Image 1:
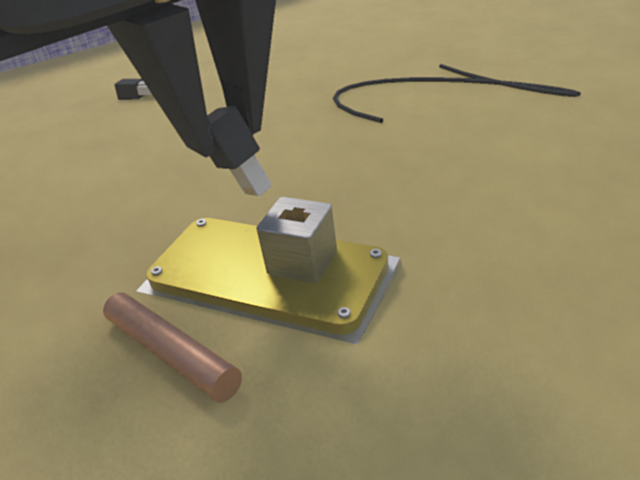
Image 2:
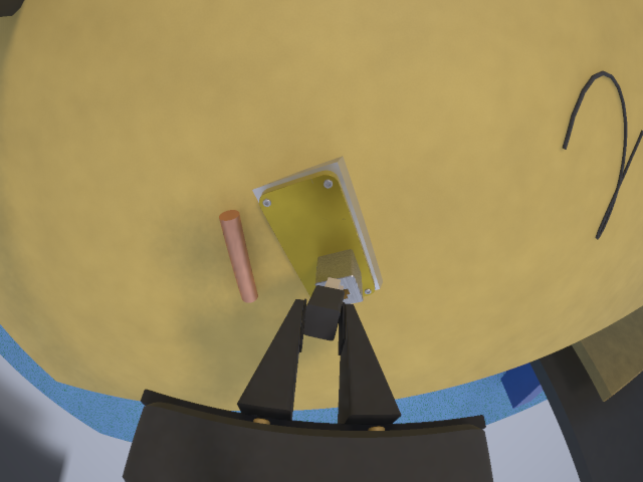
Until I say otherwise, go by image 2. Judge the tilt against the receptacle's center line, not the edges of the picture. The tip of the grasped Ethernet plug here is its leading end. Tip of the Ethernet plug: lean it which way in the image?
Left

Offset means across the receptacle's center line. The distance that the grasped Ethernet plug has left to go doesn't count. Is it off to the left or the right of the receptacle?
left

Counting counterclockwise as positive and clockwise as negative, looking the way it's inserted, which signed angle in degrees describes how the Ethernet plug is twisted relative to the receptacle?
-24.8°

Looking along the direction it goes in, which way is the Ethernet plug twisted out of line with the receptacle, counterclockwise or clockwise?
It's twisted 24.8° clockwise out of line.

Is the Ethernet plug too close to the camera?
Yes.

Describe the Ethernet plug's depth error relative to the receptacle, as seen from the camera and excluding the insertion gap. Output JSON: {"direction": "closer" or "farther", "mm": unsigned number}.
{"direction": "closer", "mm": 14.4}

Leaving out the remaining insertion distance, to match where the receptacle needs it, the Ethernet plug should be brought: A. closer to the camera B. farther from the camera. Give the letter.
B

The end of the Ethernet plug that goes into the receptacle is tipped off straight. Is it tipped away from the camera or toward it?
away

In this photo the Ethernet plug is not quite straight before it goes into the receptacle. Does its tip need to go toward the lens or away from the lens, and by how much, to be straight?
Toward the lens, 20.1°

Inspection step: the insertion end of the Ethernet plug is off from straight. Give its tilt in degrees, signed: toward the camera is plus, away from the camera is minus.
-20.1°
